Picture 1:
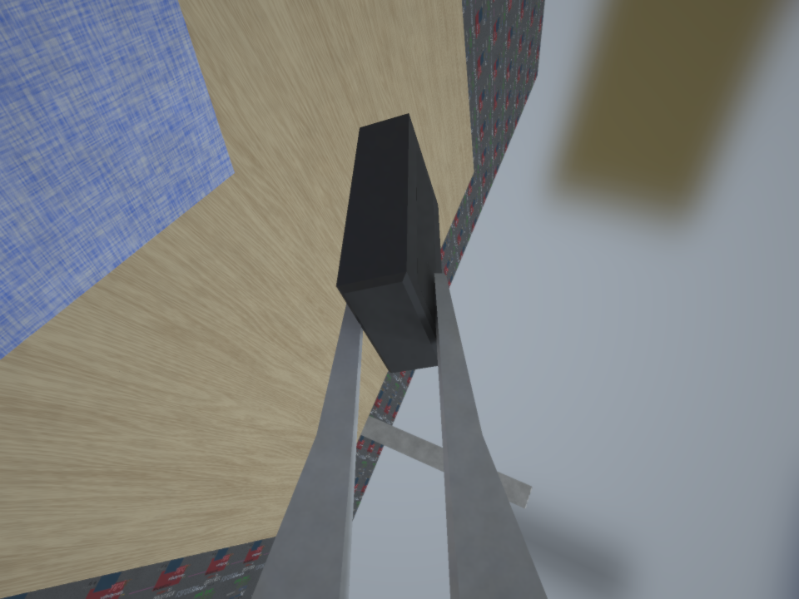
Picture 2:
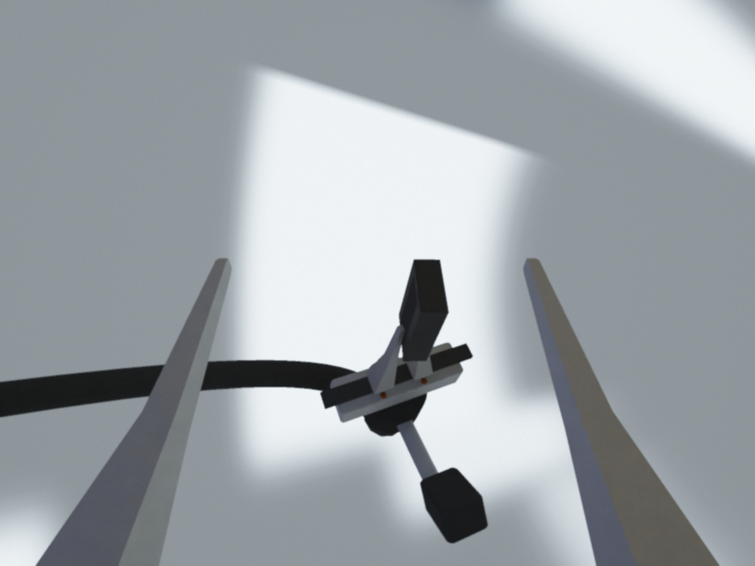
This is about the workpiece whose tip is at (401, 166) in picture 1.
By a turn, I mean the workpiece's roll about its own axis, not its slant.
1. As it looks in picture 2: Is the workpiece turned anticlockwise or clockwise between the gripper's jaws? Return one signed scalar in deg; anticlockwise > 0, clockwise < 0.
-18
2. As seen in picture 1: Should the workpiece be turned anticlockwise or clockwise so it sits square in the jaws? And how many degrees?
Clockwise, 18 degrees
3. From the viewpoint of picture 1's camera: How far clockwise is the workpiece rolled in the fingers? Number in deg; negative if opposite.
-18
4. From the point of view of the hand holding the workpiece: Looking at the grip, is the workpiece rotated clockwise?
No
